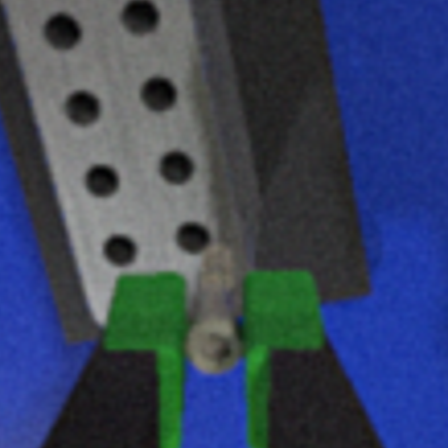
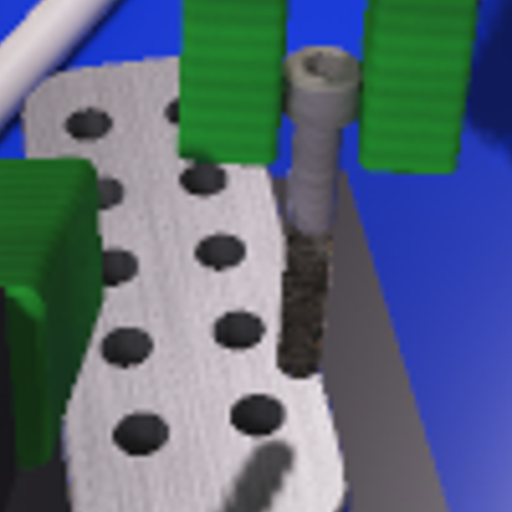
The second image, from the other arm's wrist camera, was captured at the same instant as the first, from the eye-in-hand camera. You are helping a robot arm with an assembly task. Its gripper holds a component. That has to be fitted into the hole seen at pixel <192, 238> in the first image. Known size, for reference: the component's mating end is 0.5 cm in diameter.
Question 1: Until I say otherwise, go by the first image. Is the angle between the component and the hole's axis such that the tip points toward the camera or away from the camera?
away

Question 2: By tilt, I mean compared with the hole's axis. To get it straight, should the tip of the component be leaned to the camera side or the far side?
Lean it 6° to the camera side.

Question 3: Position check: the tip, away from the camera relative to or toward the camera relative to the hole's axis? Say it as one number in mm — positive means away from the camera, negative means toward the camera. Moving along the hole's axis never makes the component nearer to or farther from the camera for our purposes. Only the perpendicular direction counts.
-1

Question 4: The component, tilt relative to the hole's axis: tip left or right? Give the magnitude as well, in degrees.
left, 3°

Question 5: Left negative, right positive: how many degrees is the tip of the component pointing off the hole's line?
-3°
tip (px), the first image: (216, 257)
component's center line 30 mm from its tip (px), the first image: (215, 324)
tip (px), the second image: (298, 364)
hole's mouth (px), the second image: (257, 415)
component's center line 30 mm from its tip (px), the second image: (317, 138)
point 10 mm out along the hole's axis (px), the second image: (256, 353)
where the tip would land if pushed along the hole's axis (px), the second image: (298, 414)
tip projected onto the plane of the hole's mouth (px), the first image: (219, 237)
